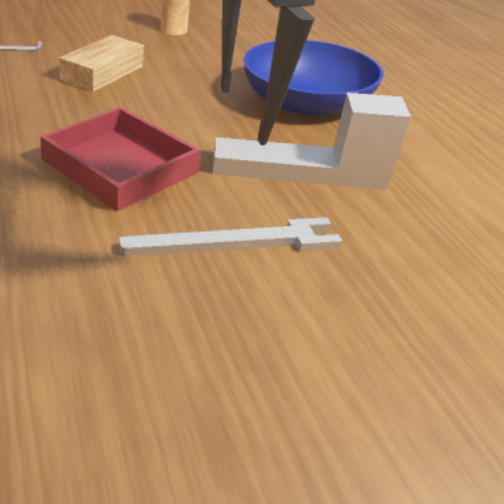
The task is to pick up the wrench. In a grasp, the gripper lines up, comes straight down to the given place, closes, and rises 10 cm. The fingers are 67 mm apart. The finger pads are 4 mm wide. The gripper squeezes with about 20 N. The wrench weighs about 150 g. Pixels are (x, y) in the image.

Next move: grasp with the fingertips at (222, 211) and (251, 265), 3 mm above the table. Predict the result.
It's held firmly, and lifts cleanly.
